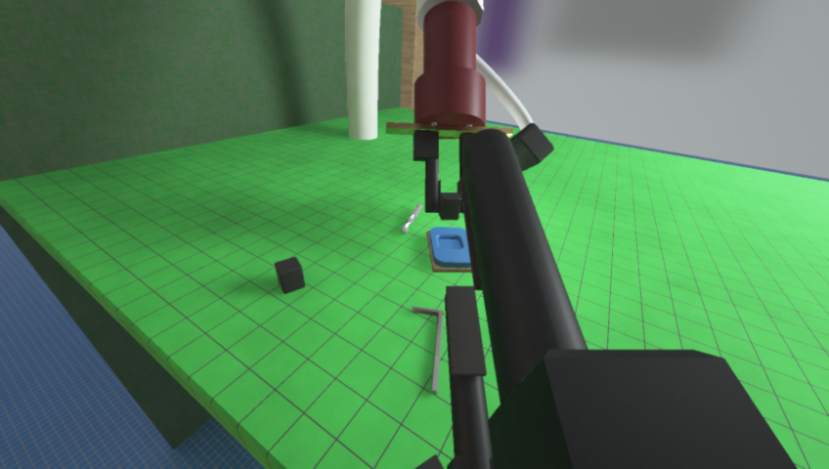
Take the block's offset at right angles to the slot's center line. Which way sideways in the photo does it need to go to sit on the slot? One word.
right
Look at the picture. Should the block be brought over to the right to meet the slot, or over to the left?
right
